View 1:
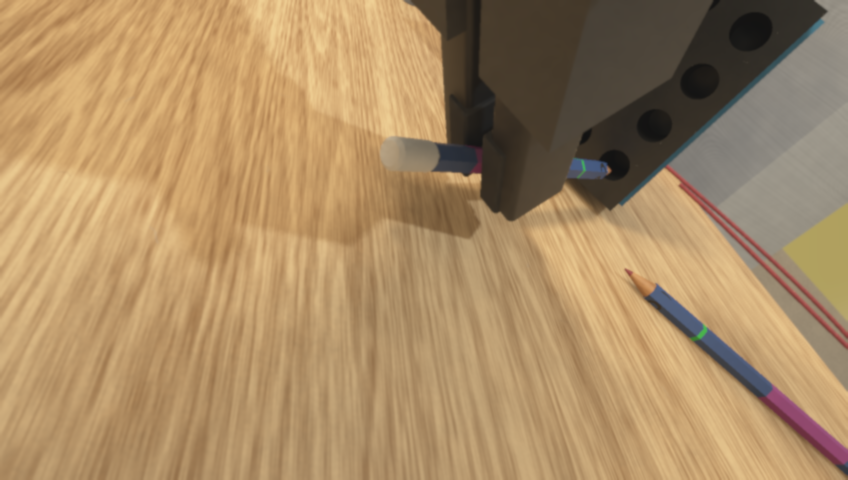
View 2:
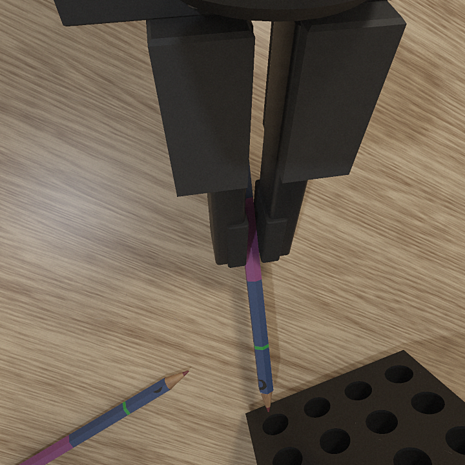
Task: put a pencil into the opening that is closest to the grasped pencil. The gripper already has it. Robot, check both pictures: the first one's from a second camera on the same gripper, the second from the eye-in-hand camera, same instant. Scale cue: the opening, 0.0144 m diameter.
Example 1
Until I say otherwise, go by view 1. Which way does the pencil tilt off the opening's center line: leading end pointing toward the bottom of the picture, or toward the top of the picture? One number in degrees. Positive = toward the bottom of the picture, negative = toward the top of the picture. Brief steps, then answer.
Leading end at (610, 170)
50 mm back along its center line: (563, 167)
If it were straight, that would be at (582, 189)
The difference has a component of 20.0 px toward the top of the picture
At about 2.67 px/mm, that's 20.0 / 2.67 = 7.5 mm
Its rear end leans asin(7.5 / 50) = 9° that way, so its leading end points toward the bottom of the picture
So: 9

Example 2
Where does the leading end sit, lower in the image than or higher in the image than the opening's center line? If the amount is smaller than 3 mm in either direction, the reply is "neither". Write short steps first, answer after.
Leading end at (610, 170), opening at (613, 165)
Gap along the axis ≈ 7.7 mm
Pushed straight in, it lands at (613, 168)
Its miss has a component of 3.3 px toward the bottom of the picture
Scale that way ≈ 2.17 px/mm
Offset = 3.3 / 2.17 = 1.5 mm
So: neither
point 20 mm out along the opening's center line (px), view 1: (604, 171)
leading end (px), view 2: (268, 411)
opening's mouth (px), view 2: (275, 424)
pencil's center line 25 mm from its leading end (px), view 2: (263, 369)
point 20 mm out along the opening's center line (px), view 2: (263, 392)
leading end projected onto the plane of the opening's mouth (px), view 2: (273, 423)
